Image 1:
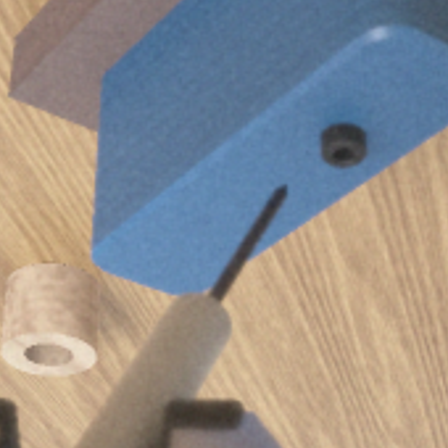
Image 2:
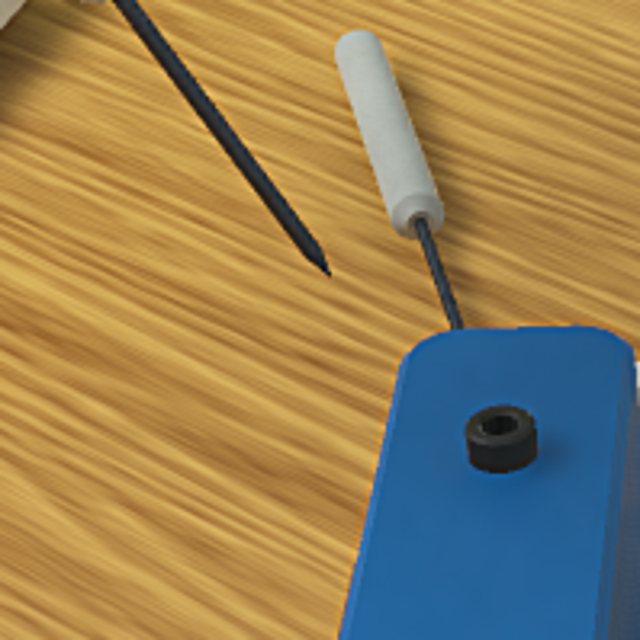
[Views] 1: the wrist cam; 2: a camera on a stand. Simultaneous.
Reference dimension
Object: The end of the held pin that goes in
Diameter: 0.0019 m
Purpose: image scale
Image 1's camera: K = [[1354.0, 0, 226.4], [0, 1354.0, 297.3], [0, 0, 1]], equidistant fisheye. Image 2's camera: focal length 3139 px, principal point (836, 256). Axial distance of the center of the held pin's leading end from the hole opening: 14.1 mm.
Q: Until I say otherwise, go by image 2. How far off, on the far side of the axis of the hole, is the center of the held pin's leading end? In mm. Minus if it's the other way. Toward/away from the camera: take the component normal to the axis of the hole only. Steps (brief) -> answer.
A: Image 2: tip at (330, 275), hole at (499, 422)
Image 1: tip at (286, 184), hole at (344, 156)
Let g be the gap along the axis, d the offset away from image 2's camera, and s the offset to the right in image 2
s ≈ -14.4 mm
In image 2 it looks 16.0 mm out along the axis: 0.83 g + 0.55 d + 0.02 s = 16.0
In image 1 it looks 3.4 mm out along the axis: 0.82 g - 0.48 d + 0.3 s = 3.4
Solving: g = 14.2 mm, d = 8.2 mm
So: +8.2
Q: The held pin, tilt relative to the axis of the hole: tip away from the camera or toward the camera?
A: toward
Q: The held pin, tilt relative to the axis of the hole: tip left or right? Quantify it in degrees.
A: right, 29°
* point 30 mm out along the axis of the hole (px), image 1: (353, 336)
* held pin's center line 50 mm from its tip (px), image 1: (155, 392)
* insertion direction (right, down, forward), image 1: [0.00, -0.87, 0.48]
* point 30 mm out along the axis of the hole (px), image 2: (470, 154)
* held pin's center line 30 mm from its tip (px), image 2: (142, 24)
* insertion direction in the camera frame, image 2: [0.03, 0.86, 0.51]
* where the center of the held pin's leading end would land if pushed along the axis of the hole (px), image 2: (347, 396)
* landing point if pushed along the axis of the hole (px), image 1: (283, 101)
